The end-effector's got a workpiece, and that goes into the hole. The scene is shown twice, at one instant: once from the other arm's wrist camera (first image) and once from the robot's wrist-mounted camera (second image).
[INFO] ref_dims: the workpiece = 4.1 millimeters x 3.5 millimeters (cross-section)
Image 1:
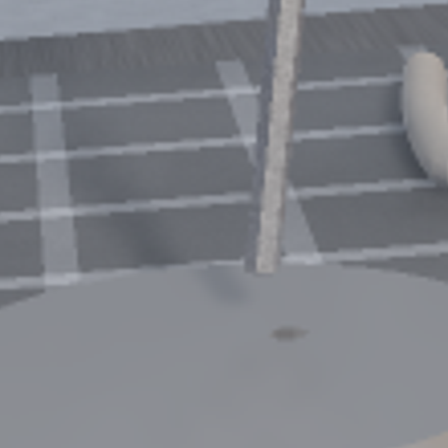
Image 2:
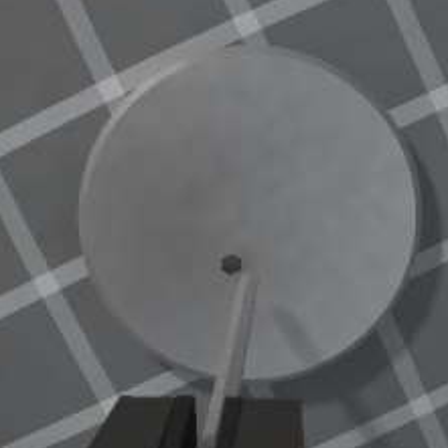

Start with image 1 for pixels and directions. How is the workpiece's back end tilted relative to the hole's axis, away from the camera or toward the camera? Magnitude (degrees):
3° away
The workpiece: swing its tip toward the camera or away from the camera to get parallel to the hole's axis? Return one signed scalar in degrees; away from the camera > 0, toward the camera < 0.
3
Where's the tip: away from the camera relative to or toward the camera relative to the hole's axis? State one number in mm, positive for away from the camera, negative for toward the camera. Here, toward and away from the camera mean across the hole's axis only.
3
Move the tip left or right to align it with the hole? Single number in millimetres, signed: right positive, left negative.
3
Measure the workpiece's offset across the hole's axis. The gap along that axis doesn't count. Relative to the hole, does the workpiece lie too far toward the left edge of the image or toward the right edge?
It lies too far toward the left edge.
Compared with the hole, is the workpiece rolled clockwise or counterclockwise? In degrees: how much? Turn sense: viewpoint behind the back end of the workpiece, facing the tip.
1° counterclockwise
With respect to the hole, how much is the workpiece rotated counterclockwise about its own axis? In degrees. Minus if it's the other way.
1
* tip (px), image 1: [261, 271]
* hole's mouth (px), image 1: [288, 333]
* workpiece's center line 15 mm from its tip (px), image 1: [273, 140]
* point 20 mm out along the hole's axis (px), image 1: [279, 161]
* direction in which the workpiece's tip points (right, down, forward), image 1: [-0.09, 0.93, 0.36]
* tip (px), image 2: [249, 279]
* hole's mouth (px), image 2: [231, 264]
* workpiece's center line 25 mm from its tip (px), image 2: [240, 324]
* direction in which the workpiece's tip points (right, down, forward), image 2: [0.04, -0.30, 0.95]
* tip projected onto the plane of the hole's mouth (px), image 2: [248, 272]
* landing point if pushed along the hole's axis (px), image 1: [264, 327]
